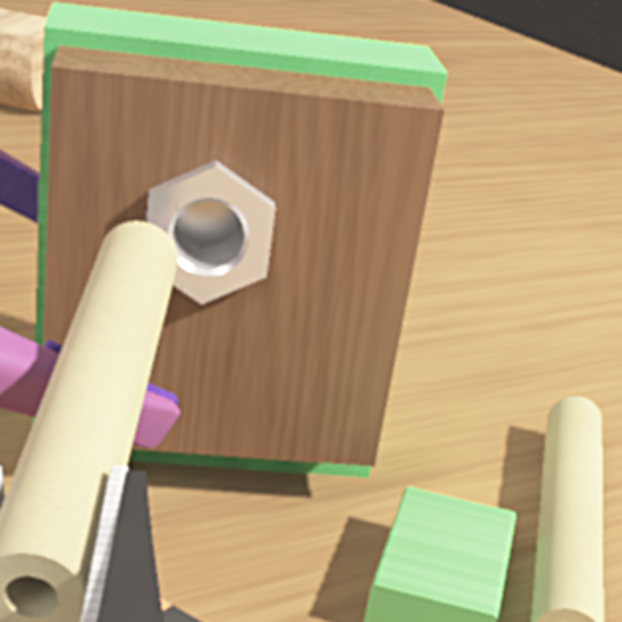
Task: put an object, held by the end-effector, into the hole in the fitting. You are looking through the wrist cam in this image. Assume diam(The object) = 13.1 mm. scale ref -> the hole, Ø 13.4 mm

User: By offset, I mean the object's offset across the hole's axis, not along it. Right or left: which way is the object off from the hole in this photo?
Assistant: It's off to the left.
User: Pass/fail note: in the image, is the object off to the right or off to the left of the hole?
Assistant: Off to the left
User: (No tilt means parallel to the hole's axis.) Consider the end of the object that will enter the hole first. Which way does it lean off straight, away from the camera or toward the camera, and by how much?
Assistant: Toward the camera, 3°
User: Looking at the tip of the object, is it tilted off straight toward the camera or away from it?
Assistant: Toward
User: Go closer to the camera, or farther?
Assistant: Farther.
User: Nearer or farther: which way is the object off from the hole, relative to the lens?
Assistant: Nearer
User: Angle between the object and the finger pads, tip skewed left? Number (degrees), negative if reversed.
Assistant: -2
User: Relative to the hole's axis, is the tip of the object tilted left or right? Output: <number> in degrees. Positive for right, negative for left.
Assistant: 6
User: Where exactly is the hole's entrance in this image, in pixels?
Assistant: [208, 237]
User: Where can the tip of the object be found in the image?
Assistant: [139, 257]
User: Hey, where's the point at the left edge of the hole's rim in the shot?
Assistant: [172, 236]
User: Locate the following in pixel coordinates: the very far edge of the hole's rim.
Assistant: [208, 271]
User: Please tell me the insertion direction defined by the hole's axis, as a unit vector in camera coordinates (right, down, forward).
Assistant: [-0.07, -0.53, 0.85]
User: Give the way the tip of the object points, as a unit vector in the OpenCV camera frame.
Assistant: [0.04, -0.57, 0.82]
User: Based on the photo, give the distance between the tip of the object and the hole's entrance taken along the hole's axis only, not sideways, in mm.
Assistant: 16.9 mm
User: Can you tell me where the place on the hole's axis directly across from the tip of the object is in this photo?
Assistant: [211, 272]
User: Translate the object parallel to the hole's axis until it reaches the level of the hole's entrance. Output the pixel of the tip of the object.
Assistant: [141, 223]
